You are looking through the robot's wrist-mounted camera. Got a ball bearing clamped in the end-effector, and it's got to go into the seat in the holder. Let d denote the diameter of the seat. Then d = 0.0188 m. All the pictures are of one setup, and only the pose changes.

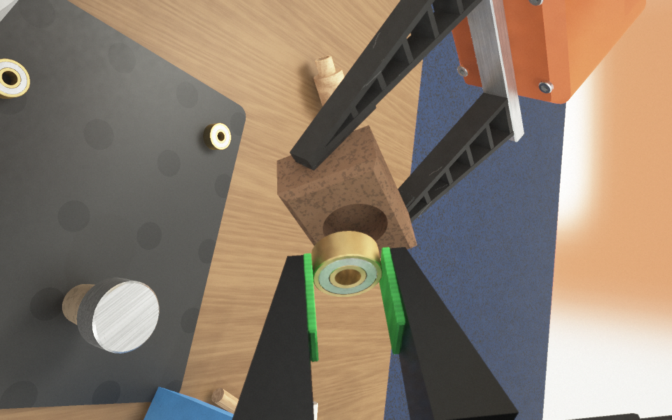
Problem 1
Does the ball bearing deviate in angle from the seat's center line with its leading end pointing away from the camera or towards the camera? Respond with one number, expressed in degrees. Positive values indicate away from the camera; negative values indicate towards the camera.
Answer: 0

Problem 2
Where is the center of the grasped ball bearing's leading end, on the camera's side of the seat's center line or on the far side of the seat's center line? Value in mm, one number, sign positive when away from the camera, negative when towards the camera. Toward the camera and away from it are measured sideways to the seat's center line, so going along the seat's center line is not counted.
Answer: -1.5

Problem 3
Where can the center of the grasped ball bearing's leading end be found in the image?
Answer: [344, 253]

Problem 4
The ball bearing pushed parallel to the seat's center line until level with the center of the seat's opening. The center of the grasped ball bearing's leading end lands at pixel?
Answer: [340, 225]

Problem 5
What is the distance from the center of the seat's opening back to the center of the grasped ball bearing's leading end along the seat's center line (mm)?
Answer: 10.4

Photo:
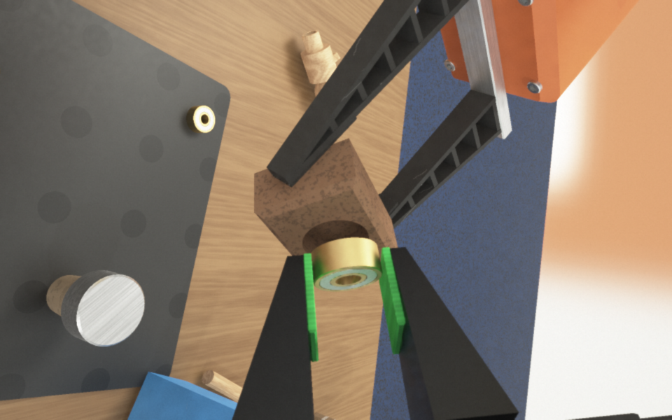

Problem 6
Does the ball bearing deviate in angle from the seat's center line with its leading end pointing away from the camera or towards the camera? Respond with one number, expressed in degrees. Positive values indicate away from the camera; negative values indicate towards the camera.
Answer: -13

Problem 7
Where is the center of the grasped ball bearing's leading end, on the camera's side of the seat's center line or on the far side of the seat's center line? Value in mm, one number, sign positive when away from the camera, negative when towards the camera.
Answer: -3.0

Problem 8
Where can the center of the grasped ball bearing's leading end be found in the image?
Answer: [343, 252]

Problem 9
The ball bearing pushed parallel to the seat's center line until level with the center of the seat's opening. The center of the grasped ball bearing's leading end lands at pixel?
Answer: [341, 234]

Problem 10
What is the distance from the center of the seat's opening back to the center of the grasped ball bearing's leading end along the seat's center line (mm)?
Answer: 6.1

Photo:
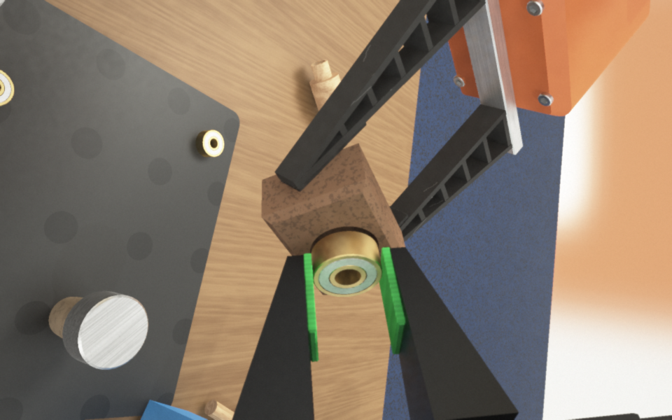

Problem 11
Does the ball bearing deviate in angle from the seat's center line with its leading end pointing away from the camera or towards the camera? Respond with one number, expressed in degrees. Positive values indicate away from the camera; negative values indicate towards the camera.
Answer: 0

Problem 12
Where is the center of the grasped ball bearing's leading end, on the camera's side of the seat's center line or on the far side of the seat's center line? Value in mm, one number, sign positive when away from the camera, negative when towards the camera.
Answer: -0.2

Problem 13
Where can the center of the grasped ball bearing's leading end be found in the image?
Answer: [344, 253]

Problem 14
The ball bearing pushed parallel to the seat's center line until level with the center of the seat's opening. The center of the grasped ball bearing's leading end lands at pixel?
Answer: [344, 249]

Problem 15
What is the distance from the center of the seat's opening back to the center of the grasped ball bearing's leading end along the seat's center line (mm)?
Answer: 1.5

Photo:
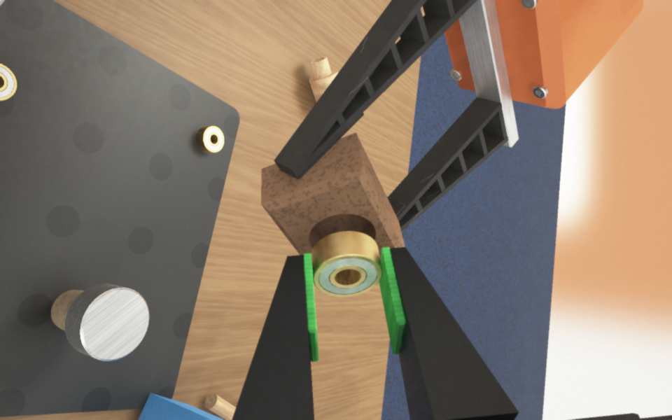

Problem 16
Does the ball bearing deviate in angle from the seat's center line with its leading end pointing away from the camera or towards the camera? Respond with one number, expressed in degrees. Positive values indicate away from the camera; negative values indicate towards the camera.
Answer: 0

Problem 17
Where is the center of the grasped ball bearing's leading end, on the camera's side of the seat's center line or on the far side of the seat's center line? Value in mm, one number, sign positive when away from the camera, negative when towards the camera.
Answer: 0.0

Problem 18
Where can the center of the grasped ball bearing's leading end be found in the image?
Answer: [344, 253]

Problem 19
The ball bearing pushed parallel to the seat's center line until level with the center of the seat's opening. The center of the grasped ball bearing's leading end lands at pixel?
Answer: [342, 237]

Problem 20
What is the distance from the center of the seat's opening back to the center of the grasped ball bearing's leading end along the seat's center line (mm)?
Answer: 5.9

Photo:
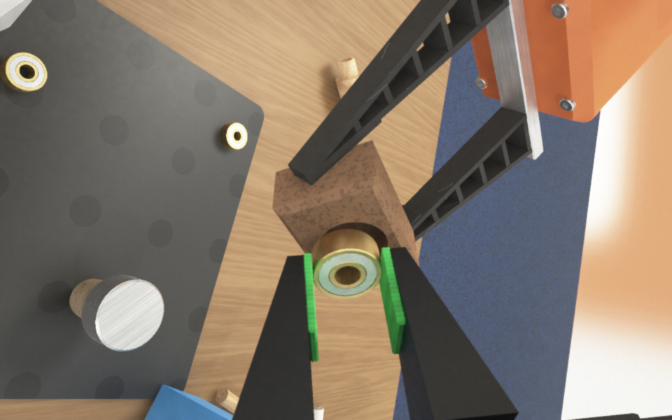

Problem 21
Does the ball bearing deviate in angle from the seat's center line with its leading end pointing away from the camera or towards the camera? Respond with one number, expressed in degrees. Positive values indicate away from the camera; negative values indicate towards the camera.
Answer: 8

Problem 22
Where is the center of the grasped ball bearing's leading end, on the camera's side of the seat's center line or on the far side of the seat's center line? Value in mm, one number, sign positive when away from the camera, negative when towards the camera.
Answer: 0.4

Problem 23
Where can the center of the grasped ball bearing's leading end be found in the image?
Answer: [345, 254]

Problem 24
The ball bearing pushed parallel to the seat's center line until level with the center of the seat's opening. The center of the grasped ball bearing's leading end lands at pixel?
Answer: [344, 246]

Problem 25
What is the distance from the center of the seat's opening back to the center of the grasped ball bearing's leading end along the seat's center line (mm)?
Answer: 2.8

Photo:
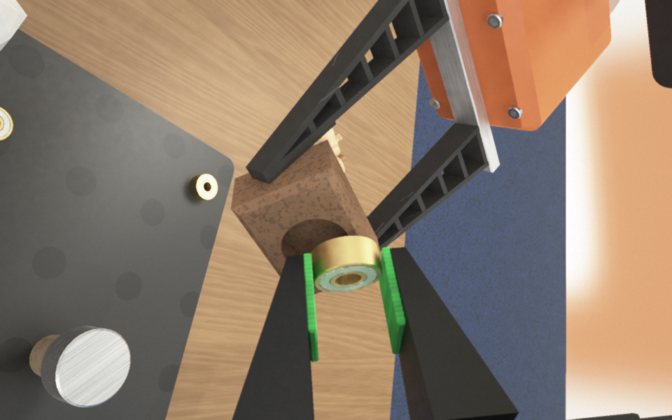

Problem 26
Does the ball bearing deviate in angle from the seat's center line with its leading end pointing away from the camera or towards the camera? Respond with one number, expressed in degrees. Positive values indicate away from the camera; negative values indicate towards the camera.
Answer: -21

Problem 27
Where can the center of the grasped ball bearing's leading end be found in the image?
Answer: [343, 252]

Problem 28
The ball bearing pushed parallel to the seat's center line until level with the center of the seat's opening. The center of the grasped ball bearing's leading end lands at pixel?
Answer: [342, 244]

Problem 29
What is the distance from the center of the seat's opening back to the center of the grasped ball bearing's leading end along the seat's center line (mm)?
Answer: 3.4

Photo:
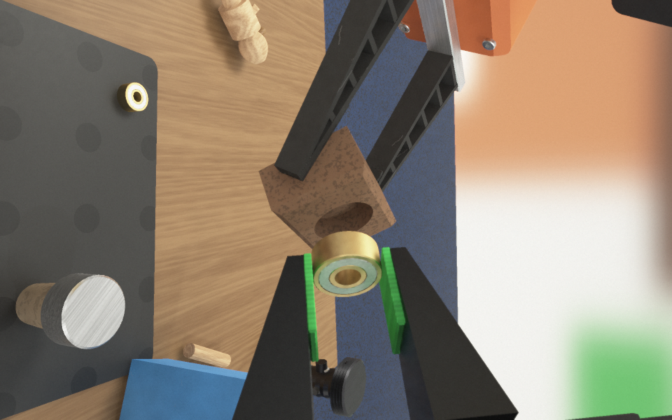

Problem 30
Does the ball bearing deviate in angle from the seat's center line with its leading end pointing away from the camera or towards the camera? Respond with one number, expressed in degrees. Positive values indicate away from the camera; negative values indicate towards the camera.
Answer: 15

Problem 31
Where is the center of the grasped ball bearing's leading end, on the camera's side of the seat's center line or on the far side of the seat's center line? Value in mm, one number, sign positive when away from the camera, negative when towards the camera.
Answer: -9.5

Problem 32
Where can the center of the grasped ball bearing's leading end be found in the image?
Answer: [344, 253]

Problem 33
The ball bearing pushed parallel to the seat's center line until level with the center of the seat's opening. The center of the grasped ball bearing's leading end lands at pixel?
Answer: [327, 210]

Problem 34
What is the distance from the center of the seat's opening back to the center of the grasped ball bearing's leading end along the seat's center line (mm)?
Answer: 14.5

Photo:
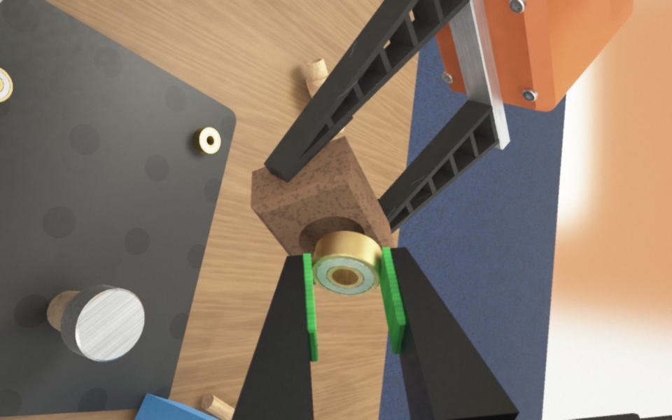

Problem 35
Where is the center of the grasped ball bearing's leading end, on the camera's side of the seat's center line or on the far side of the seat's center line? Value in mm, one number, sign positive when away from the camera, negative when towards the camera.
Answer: -1.1

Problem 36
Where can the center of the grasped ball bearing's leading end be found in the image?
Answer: [348, 253]

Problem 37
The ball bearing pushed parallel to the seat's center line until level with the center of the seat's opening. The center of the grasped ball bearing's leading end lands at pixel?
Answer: [346, 234]

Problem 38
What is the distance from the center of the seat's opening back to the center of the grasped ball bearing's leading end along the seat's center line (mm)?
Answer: 6.8
